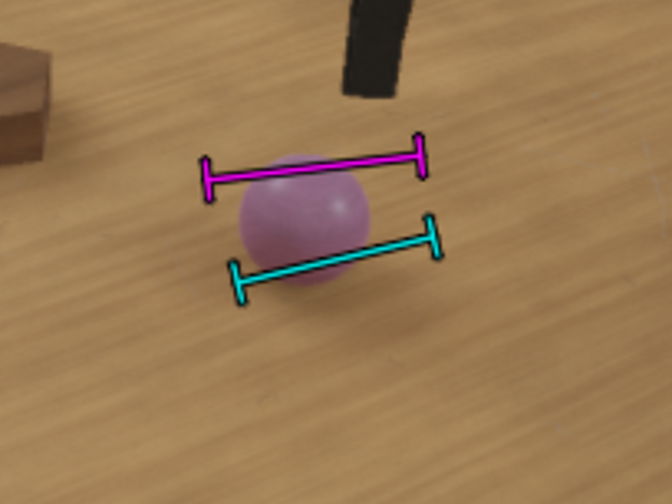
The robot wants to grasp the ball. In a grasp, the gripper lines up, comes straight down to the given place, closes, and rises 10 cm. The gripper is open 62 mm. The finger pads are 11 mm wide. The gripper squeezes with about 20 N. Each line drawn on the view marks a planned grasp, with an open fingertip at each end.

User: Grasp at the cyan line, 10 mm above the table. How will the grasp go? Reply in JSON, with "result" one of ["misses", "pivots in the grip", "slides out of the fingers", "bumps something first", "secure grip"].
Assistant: {"result": "secure grip"}
